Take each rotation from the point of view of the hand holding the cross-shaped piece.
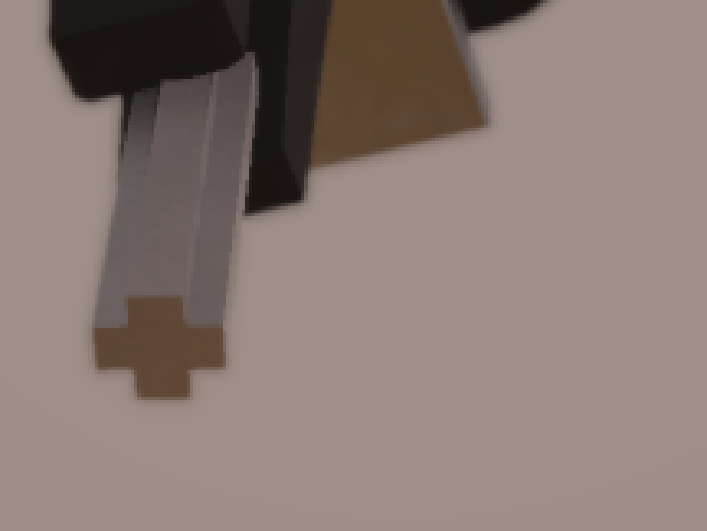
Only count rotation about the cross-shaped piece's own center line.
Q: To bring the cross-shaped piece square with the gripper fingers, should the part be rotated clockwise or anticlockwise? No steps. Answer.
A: Clockwise
